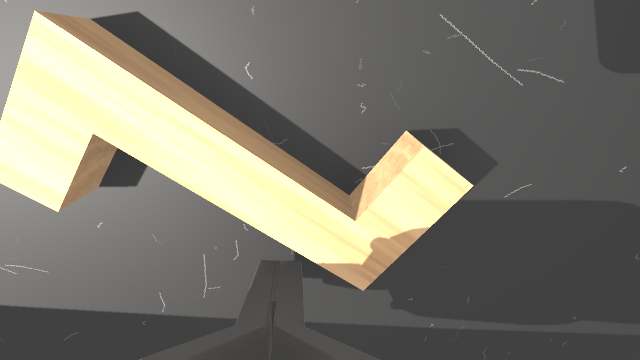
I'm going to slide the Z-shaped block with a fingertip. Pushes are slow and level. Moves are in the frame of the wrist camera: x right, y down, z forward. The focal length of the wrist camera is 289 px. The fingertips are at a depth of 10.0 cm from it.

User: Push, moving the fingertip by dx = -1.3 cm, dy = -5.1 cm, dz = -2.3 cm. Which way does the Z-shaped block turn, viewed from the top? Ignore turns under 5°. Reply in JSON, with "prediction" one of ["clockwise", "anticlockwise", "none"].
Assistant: {"prediction": "anticlockwise"}
